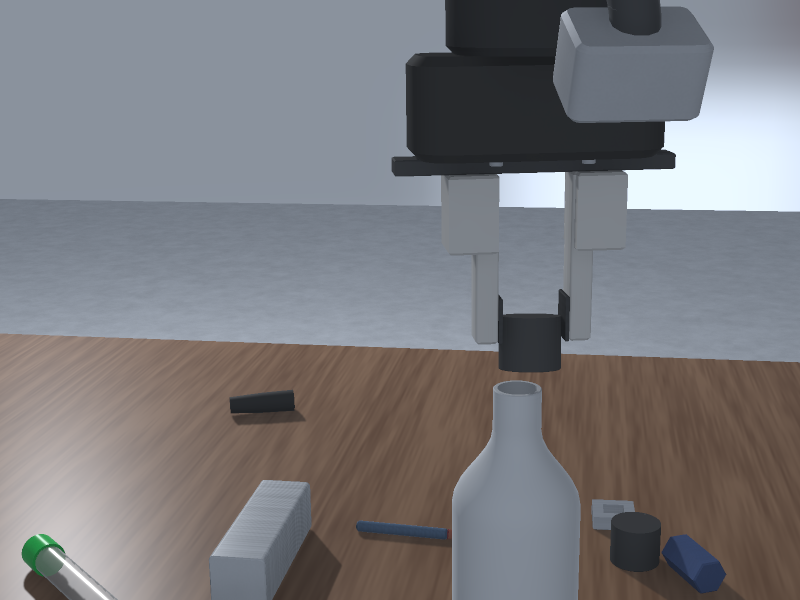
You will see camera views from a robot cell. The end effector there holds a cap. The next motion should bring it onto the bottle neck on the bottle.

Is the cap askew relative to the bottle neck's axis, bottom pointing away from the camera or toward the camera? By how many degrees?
toward, 11°

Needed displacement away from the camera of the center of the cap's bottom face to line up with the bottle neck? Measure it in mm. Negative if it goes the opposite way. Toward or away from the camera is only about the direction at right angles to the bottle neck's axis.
1.7

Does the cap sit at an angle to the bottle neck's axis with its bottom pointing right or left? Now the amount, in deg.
right, 1°

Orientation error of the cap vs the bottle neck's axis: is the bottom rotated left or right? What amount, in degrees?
right, 1°

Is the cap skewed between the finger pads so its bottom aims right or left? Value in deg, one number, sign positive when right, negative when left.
-1
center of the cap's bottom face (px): [529, 368]
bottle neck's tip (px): [517, 388]
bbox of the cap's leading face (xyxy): [498, 364, 560, 372]
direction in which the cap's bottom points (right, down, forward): [0.01, 1.00, 0.06]
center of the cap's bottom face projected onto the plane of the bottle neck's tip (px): [529, 389]
